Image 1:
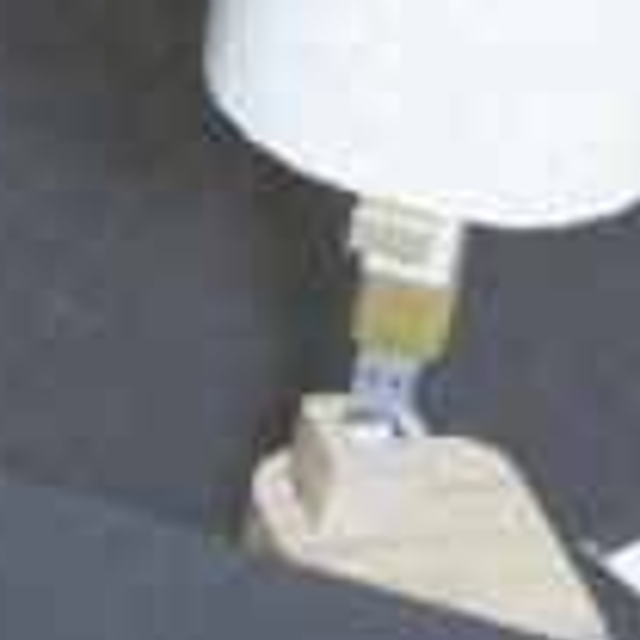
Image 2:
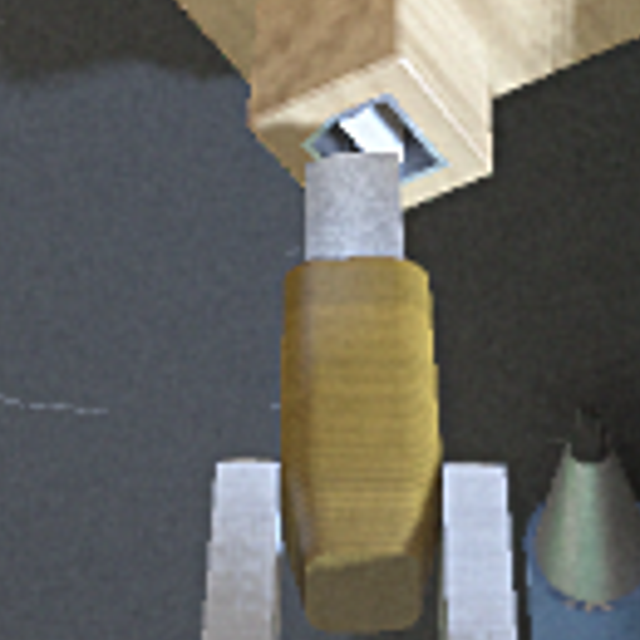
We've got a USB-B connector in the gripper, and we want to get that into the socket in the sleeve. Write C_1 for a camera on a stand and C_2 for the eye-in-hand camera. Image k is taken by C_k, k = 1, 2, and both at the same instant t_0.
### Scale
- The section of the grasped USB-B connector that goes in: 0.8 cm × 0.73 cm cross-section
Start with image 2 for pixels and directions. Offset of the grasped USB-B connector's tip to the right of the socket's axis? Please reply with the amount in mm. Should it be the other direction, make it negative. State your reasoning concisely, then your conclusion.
Leading end at [351, 184], socket at [371, 149]
Gap along the axis ≈ 4.3 mm
Pushed straight in, it lands at [352, 144]
Its miss has a component of 19.4 px left
Scale that way ≈ 12.24 px/mm
Offset = 19.4 / 12.24 = 1.6 mm
Answer: -1.6
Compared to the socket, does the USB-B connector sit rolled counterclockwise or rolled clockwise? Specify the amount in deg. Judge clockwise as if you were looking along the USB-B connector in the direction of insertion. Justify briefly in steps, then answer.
Across its leading end, its midline runs from [305, 185] to [397, 183]
Matched to the socket, that would run from [312, 201] to [390, 167]
So it's rolled about 32° clockwise
Answer: clockwise, 32°
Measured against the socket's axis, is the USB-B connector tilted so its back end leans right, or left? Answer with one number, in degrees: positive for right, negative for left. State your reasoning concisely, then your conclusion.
Leading end at [351, 184]
30 mm back along its center line: [361, 539]
If it were straight, that would be at [346, 535]
The difference has a component of 15.0 px right
At about 15.13 px/mm, that's 15.0 / 15.13 = 1.0 mm
Its back end leans asin(1.0 / 30) = 2° that way, so its leading end points left
Answer: 2
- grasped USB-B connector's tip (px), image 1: [382, 396]
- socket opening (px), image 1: [370, 424]
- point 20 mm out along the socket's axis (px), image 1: [398, 313]
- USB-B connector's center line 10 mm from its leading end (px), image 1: [394, 341]
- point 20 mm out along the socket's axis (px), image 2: [371, 357]
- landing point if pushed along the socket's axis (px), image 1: [376, 419]
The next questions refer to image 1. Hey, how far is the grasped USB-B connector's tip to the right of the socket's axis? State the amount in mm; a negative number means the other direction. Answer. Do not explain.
0.7
